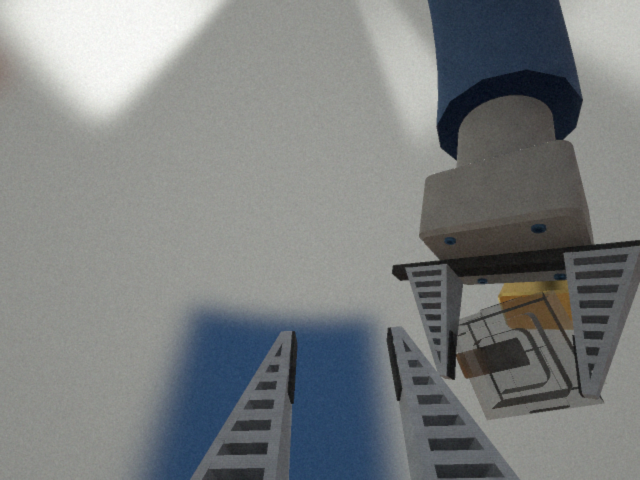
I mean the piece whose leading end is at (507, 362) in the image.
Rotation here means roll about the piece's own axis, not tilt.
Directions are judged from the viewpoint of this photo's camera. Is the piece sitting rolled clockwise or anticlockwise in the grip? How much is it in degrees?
Anticlockwise, 19°
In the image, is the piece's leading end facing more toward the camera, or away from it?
Toward
